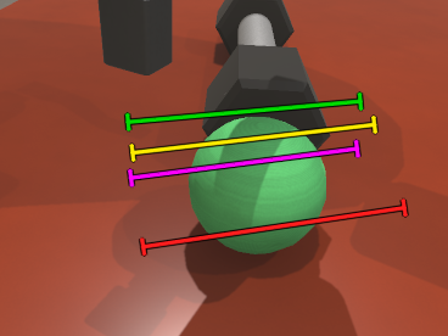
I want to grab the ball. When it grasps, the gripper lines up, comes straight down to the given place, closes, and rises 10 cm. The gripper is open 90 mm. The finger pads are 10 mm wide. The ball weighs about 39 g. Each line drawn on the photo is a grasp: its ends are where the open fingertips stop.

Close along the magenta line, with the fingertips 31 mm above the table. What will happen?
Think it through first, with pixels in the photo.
Open fingertips: (130, 177) and (357, 148)
Way in: clear.
The fingers overlap it by 19 mm from their tips.
Width at the pads: 47 mm
Once gripped, the pads press on it about 15° from head-on.
Weight: about 39 g
Center of mass: (256, 184), 6 mm horizontally from the middle of where it's gripped
The pads can hold that.
Answer: It's held firmly, and lifts cleanly.
